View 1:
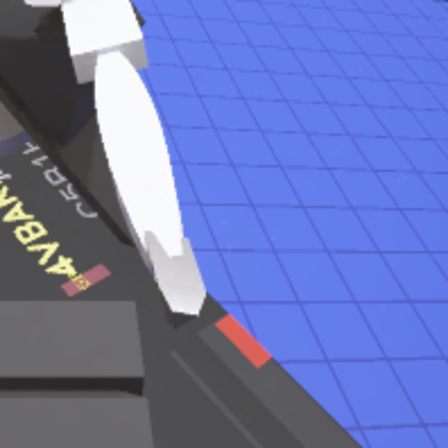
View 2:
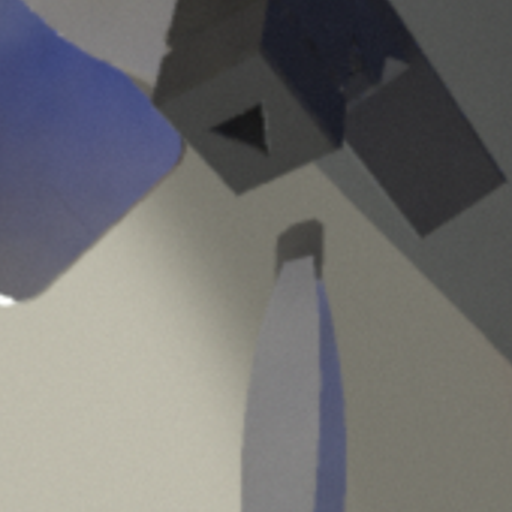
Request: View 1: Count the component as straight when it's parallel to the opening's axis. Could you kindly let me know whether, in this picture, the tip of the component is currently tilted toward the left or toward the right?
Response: The tip is tilted toward the right.
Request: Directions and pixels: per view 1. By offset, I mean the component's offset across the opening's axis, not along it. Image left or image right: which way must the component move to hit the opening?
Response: Image left
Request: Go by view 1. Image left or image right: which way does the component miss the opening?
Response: Image right
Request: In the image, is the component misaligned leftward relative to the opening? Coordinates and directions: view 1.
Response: No
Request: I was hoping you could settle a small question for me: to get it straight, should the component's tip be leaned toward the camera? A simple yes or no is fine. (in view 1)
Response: No
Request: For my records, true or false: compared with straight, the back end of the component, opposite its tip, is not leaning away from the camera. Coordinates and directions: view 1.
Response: False
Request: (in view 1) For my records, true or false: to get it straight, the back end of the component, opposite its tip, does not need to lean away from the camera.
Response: True
